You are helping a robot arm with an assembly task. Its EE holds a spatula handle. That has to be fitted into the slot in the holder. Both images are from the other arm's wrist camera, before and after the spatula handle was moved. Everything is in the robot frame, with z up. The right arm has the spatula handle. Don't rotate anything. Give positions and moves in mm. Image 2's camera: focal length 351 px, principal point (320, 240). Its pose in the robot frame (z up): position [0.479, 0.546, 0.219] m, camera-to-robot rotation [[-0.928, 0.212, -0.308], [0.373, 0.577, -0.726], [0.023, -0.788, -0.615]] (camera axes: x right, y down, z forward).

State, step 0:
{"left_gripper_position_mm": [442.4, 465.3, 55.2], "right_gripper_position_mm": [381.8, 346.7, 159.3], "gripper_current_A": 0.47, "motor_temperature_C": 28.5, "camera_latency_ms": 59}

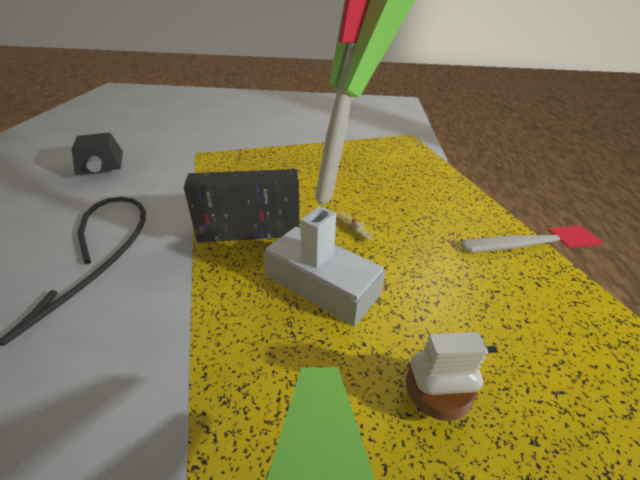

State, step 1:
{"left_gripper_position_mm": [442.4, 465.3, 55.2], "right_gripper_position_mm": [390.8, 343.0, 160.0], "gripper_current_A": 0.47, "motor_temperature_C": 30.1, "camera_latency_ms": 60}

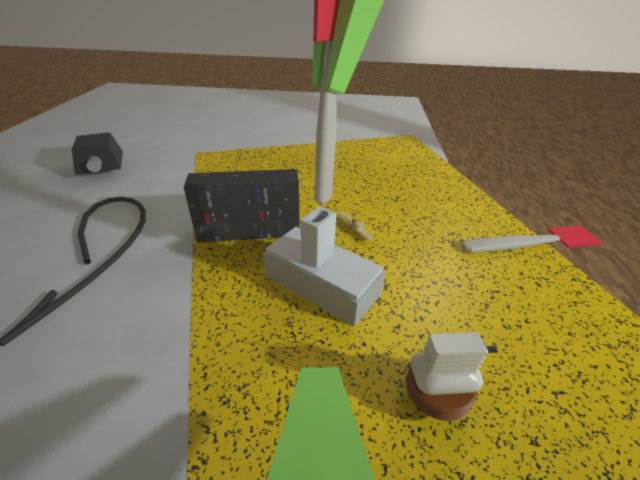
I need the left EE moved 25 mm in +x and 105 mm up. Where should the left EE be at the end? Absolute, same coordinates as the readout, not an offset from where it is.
[467.4, 465.3, 160.2]
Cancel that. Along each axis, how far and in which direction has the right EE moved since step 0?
[9.0, -3.7, 0.7]
